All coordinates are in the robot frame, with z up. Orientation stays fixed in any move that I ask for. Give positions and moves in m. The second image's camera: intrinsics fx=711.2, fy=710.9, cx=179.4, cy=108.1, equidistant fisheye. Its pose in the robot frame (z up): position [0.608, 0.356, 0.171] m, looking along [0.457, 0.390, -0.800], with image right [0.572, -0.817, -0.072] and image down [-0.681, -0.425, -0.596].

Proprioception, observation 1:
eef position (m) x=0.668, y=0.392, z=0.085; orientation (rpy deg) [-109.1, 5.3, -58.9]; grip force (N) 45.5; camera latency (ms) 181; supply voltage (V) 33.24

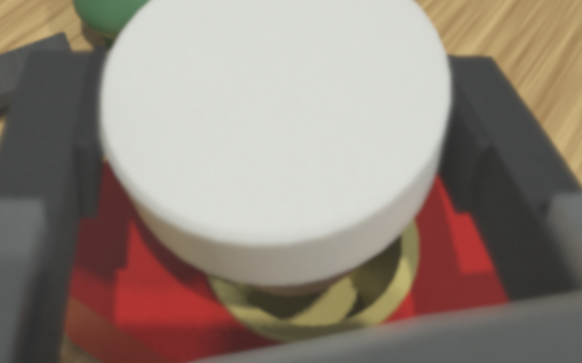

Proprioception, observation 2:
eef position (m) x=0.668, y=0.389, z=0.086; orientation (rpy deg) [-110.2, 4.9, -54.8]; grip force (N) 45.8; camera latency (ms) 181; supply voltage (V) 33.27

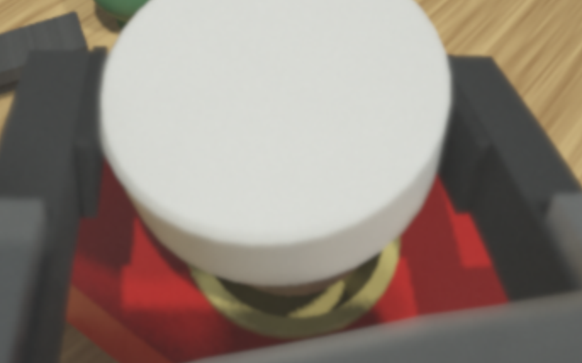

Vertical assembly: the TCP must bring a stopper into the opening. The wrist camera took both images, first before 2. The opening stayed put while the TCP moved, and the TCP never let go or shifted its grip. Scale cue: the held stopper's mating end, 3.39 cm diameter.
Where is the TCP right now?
x=0.668, y=0.389, z=0.086
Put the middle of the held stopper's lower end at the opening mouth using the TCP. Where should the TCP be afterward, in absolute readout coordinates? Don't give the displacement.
x=0.667, y=0.388, z=0.082
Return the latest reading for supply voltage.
33.27 V
